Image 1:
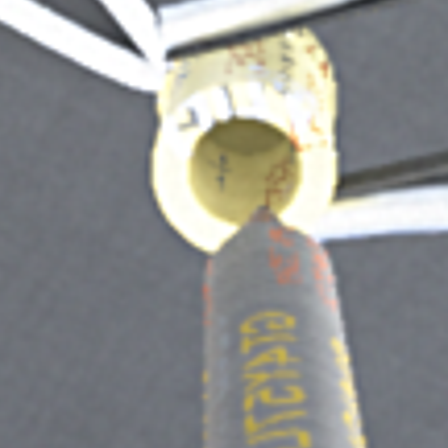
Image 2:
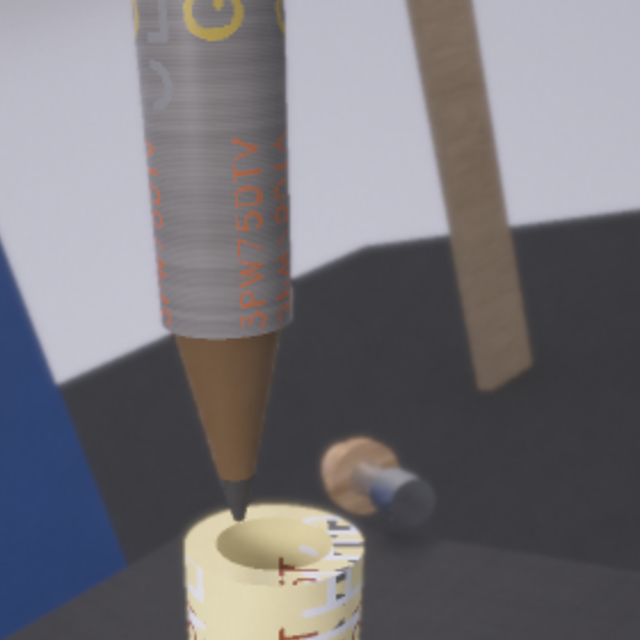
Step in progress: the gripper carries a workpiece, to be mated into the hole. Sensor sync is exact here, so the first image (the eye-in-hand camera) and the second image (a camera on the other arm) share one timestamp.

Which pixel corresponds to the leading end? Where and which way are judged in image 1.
[262, 210]
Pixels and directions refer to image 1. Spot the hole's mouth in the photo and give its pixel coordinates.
[244, 171]
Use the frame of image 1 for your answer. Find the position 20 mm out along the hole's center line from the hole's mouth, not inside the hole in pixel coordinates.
[243, 211]
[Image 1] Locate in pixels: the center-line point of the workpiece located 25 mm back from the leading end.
[267, 269]
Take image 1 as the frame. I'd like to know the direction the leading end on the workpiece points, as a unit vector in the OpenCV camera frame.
[-0.05, -0.46, 0.89]
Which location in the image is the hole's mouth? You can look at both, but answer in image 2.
[274, 542]
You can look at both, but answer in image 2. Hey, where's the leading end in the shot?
[239, 519]
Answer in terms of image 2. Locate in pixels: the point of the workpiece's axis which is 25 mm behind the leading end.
[229, 353]
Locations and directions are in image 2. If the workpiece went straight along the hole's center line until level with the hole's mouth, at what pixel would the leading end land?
[239, 546]
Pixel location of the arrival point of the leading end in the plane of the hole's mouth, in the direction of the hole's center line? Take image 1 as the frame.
[262, 201]
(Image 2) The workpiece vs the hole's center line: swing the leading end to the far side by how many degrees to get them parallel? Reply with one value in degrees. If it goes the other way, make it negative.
-1
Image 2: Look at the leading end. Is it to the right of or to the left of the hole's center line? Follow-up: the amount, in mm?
Left, 5.3 mm
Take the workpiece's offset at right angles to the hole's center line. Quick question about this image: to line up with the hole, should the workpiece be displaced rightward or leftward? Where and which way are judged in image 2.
It should be displaced rightward.
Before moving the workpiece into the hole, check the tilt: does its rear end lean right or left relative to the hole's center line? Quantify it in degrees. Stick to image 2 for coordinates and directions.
Left, 2°
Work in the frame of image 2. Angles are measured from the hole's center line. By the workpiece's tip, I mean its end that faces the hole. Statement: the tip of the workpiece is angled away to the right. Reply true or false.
true
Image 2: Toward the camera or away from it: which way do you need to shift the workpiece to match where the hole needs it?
Away
